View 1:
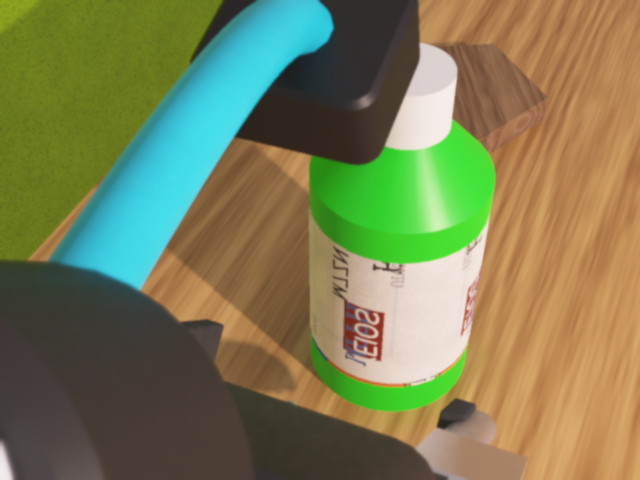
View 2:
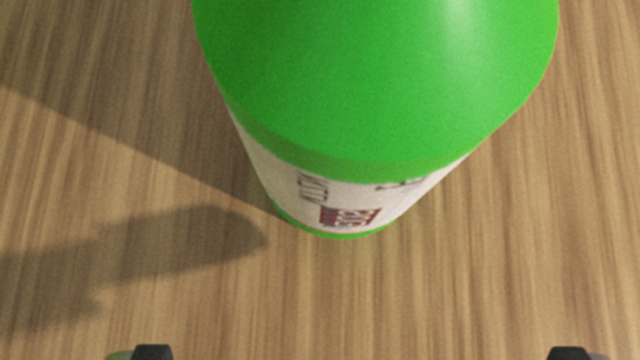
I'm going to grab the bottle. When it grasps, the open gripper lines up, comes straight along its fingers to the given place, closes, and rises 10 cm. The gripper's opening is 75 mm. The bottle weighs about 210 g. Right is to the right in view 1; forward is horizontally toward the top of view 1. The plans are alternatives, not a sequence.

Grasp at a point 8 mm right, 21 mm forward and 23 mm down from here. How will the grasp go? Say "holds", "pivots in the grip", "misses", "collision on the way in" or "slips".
misses

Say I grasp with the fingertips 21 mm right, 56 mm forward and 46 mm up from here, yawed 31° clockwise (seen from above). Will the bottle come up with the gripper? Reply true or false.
true

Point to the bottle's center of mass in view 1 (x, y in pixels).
[395, 250]

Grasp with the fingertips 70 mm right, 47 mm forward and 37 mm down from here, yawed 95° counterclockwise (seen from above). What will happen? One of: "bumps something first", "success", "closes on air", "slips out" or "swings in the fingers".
closes on air

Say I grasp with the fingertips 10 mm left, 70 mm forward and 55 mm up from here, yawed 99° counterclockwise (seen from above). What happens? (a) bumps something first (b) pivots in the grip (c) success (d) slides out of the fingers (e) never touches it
d

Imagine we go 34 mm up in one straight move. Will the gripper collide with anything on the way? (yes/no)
no

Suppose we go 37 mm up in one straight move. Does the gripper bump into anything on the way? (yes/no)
no

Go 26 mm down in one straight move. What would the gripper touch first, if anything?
Nothing
